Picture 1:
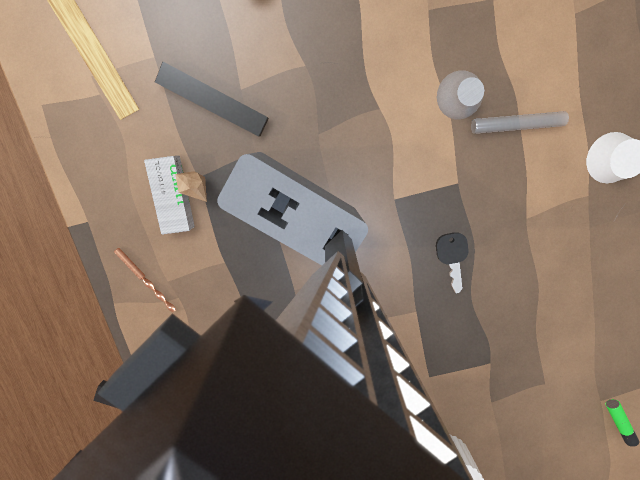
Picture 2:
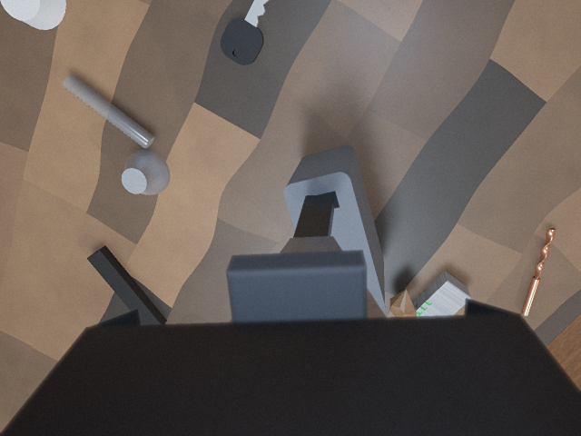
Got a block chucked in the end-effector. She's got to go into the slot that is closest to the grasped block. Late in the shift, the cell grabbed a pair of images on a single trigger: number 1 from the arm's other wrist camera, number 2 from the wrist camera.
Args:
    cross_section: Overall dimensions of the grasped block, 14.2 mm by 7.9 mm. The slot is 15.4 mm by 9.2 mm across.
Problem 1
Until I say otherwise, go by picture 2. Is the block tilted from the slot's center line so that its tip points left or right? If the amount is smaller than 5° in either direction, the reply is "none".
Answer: none
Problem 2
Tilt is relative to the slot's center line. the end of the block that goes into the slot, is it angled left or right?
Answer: left
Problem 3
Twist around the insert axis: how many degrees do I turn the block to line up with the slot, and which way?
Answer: 13°, counterclockwise
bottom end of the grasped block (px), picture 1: (338, 242)
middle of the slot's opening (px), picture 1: (335, 241)
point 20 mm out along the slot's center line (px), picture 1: (337, 250)
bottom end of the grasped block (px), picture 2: (320, 202)
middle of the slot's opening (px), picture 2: (322, 202)
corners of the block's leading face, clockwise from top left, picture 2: (305, 195), (333, 194), (334, 209), (306, 209)
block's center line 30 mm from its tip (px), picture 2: (314, 227)
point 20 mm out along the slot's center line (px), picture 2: (318, 217)
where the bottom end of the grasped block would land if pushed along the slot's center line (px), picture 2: (320, 200)
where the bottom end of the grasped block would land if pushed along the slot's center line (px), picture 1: (338, 241)
